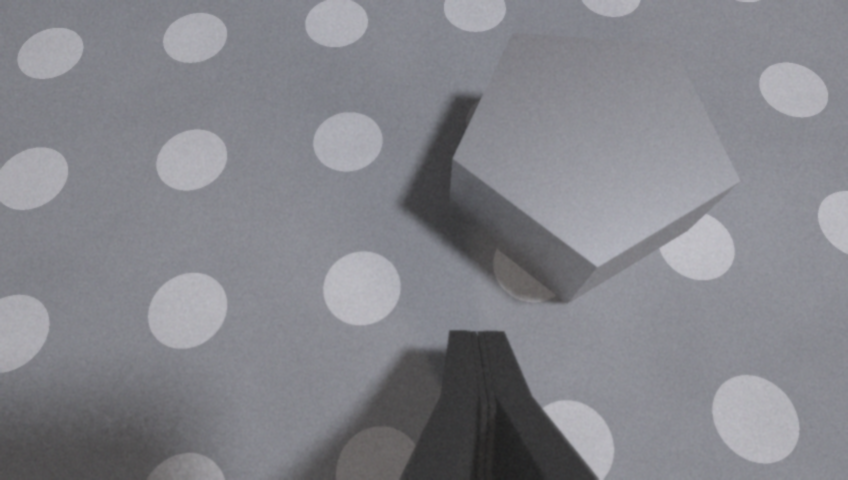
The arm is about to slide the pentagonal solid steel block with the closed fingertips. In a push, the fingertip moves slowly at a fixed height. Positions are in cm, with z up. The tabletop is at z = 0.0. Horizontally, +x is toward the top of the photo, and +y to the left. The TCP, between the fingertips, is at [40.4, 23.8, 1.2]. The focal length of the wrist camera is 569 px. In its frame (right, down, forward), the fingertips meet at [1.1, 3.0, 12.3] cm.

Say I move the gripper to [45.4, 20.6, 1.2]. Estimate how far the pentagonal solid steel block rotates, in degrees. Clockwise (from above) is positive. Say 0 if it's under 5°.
-21

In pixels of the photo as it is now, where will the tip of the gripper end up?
[596, 174]

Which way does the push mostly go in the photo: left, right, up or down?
up
